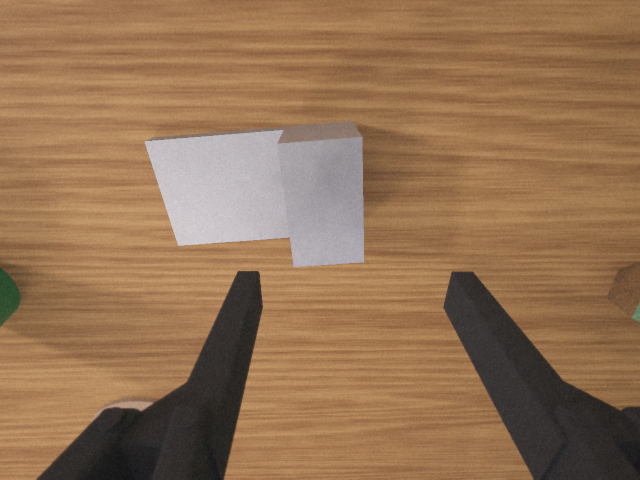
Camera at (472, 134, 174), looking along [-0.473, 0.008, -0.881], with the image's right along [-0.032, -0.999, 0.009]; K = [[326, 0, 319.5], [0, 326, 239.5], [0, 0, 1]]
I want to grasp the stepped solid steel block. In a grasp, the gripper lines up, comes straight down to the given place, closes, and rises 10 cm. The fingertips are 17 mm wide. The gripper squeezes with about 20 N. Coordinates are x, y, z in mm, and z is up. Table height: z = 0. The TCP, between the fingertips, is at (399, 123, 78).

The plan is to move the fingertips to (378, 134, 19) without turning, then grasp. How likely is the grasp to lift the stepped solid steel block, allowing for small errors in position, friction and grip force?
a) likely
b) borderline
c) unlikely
c

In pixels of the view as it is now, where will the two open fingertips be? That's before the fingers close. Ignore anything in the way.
(263, 256) and (385, 256)

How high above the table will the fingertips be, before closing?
19 mm

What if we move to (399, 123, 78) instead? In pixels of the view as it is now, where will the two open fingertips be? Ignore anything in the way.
(261, 289) and (446, 289)

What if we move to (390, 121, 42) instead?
(279, 258) and (422, 258)
